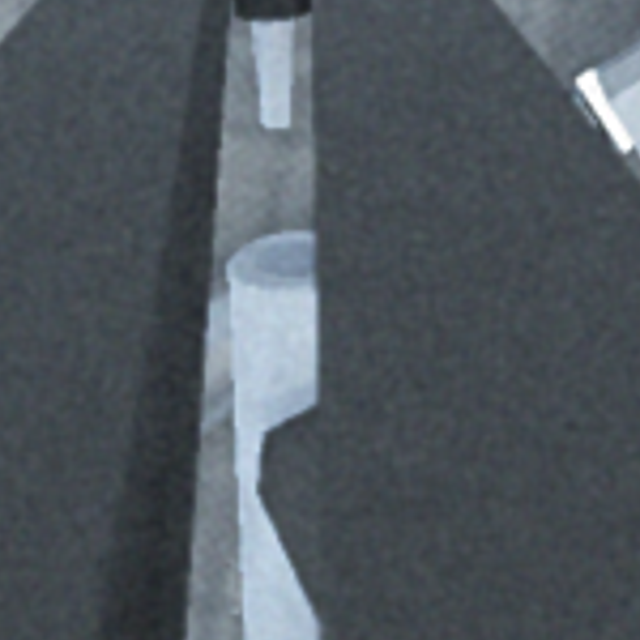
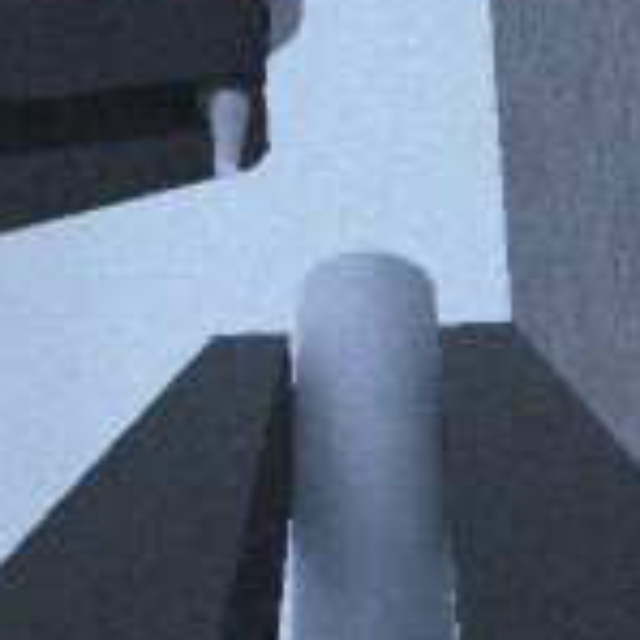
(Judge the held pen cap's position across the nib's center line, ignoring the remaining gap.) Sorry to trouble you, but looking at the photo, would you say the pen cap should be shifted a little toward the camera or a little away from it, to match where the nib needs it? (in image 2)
away
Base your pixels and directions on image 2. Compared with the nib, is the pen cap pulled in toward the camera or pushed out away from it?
Pulled in
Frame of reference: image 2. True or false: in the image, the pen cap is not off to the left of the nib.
True
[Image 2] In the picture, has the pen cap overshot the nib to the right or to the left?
It has overshot to the right.
